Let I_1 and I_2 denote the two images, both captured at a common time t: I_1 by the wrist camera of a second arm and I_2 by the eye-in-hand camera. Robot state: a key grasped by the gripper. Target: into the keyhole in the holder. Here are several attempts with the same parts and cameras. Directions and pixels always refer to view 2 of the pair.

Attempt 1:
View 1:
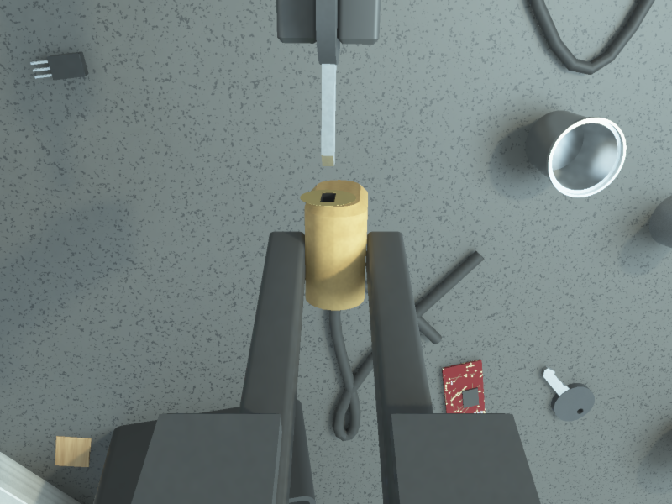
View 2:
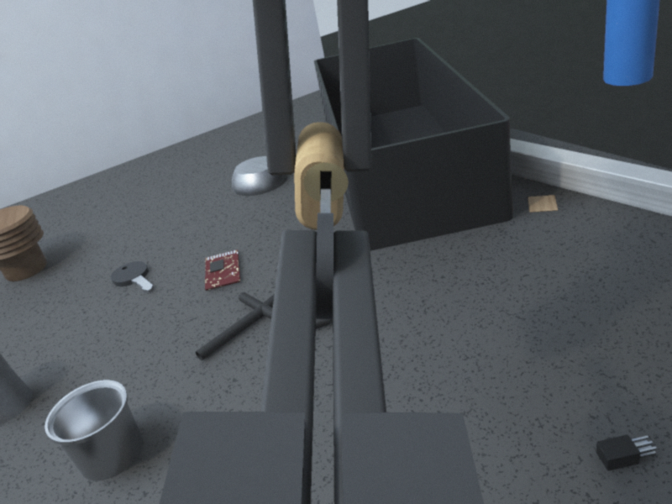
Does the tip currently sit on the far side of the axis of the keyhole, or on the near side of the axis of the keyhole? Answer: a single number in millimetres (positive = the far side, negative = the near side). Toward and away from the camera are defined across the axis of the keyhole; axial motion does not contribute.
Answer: 0.0

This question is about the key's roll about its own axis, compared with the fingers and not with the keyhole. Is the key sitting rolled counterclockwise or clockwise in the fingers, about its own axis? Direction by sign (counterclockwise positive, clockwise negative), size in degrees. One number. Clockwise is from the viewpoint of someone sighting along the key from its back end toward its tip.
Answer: 0

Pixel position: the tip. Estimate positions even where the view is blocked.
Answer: [325, 195]

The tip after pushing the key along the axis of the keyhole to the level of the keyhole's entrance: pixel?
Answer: [325, 182]

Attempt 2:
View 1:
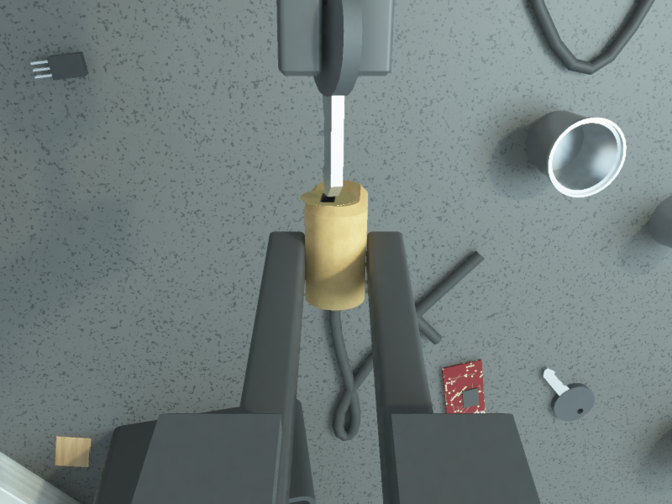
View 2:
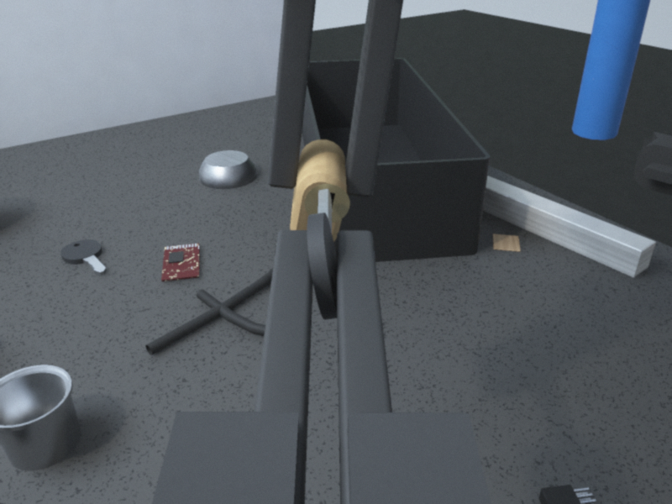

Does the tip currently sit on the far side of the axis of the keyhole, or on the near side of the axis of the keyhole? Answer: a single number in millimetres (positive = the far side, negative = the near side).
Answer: -3.7

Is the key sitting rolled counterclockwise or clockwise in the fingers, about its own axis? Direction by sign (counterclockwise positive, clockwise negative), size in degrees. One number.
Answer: 11

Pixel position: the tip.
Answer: [325, 195]

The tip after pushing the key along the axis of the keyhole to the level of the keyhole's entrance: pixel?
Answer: [325, 192]

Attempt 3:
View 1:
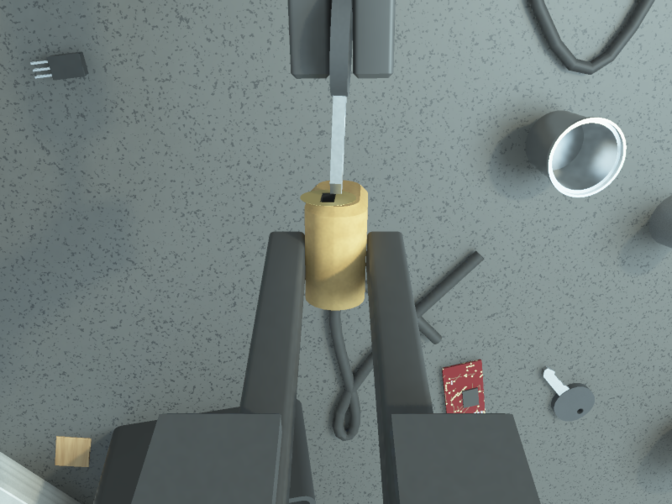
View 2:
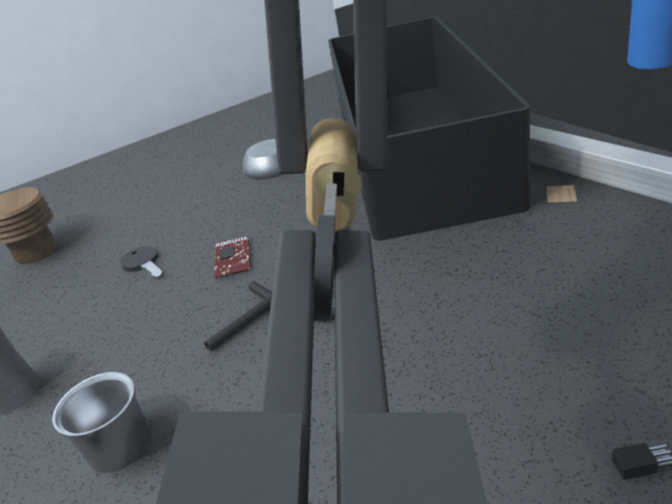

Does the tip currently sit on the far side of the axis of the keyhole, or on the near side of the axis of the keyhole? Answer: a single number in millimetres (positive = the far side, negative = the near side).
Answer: 1.0

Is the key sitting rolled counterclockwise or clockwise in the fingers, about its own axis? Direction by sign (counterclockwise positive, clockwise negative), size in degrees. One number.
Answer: 0

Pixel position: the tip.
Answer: [331, 188]

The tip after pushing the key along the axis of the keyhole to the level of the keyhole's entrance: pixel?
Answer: [332, 186]

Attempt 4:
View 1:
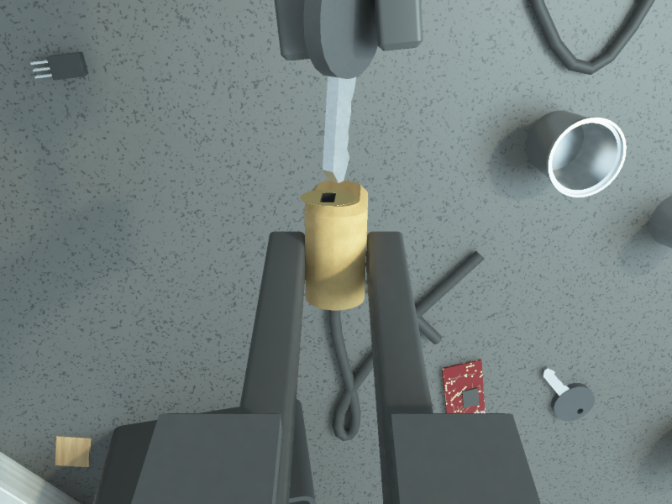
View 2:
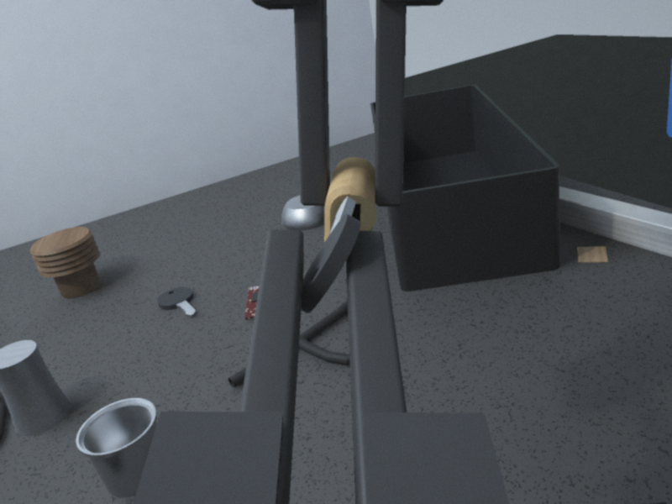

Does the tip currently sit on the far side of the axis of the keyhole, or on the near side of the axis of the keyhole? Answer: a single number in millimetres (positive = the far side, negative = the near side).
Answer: -6.0

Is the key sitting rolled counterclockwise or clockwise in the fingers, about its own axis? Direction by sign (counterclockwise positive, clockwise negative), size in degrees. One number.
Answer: -29

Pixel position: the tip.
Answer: [346, 204]

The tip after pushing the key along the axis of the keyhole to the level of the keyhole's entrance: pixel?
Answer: [348, 195]

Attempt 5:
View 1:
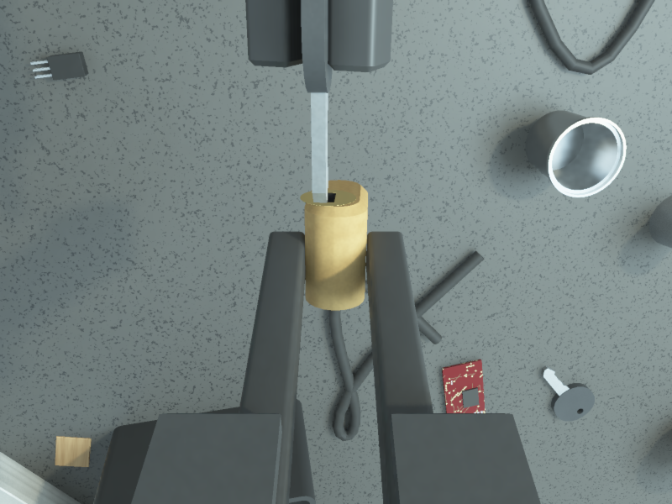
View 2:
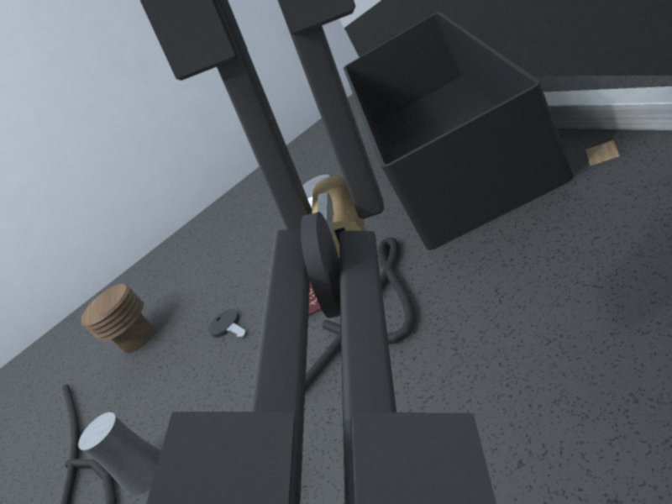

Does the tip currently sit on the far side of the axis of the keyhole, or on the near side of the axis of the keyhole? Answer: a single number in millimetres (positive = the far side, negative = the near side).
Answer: -17.0

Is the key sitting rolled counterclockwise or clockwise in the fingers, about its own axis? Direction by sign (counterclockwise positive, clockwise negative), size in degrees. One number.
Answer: 18

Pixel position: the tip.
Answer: [326, 199]

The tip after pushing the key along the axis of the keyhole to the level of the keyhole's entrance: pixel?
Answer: [326, 191]
